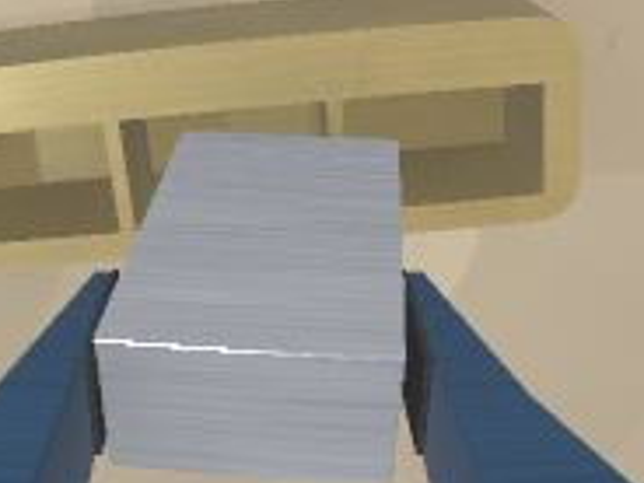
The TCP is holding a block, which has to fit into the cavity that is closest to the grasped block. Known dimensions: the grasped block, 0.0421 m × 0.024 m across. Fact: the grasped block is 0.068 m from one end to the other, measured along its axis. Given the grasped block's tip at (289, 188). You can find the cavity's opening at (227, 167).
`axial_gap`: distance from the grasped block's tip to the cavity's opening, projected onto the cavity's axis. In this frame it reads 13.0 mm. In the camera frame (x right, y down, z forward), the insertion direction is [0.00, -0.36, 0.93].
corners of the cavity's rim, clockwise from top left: (118, 120), (325, 100), (334, 213), (135, 231)
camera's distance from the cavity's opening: 20.3 cm
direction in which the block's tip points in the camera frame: [0.11, -0.47, 0.88]
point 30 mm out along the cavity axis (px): (222, 224)
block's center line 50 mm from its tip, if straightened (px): (298, 308)
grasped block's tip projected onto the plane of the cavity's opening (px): (287, 166)
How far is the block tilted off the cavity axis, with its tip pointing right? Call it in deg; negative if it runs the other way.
+6
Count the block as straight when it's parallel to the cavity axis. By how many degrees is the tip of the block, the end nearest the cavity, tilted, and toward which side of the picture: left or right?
6° to the right
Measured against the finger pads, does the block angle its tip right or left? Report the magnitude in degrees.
right, 6 degrees
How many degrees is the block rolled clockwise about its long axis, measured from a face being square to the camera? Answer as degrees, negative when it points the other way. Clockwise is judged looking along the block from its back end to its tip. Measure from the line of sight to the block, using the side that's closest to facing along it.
-8
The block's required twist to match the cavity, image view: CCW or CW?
CCW
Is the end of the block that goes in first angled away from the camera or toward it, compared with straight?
toward
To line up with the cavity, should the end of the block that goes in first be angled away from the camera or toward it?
away
